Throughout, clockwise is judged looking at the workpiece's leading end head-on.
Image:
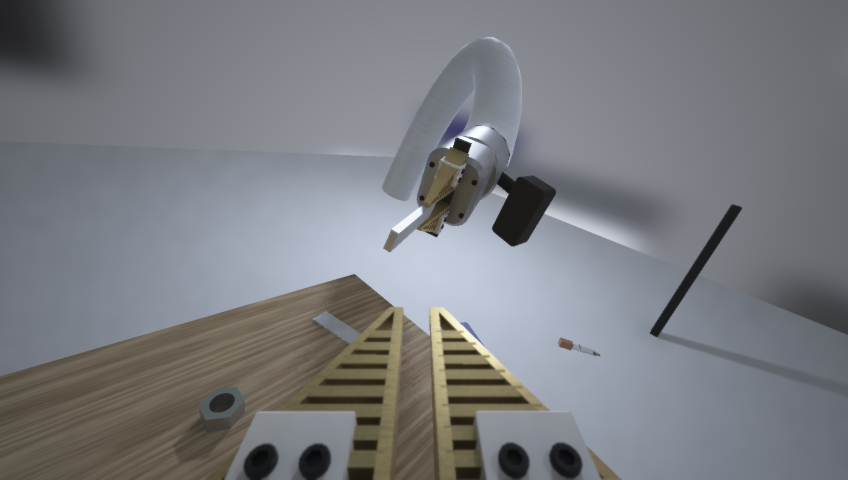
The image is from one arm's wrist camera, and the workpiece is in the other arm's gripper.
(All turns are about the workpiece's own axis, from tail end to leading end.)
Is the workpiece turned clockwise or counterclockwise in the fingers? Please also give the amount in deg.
7° clockwise
